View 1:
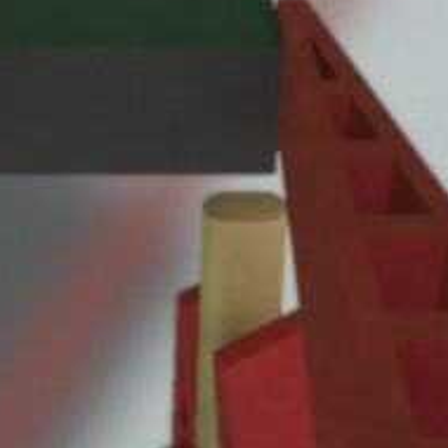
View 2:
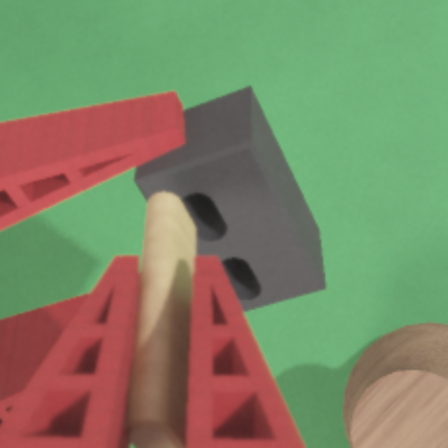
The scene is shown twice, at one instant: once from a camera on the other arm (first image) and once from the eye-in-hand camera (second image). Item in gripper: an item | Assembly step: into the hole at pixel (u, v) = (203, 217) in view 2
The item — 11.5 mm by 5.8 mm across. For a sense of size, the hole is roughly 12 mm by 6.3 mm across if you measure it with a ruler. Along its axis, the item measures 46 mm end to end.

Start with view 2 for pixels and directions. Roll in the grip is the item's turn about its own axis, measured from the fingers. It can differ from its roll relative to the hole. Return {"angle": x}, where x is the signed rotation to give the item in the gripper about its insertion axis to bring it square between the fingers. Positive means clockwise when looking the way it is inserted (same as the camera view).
{"angle": 23}

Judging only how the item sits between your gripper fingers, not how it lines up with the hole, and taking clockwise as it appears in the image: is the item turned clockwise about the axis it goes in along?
No

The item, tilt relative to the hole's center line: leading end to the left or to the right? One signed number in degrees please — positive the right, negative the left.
-1

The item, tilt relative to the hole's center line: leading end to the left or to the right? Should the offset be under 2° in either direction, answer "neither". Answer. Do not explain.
neither

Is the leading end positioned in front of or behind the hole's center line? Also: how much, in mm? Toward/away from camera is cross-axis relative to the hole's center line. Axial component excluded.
7.4 mm in front

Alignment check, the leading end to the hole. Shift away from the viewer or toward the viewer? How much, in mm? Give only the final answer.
7.4 mm away

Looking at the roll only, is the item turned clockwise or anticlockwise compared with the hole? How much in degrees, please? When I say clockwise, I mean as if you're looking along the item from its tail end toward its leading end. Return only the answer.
1° clockwise

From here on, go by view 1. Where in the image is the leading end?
(245, 202)

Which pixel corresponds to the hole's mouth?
(176, 139)

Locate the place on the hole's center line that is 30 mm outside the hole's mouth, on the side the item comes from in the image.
(175, 316)

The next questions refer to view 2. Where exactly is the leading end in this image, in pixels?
(171, 215)

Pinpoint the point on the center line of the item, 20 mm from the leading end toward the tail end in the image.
(166, 301)

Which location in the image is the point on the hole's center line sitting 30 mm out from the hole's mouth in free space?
(197, 343)

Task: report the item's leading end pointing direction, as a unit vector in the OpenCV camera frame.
[0.02, -0.61, 0.79]

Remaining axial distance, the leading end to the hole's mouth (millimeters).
8.9 mm

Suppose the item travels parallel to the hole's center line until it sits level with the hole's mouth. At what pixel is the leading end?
(175, 183)

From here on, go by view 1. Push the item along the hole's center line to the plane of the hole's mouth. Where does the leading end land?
(247, 146)

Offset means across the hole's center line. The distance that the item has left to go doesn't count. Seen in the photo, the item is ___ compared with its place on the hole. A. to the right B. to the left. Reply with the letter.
A

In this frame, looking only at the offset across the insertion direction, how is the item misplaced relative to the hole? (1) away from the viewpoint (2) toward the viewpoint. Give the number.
2

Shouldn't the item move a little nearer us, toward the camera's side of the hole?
No
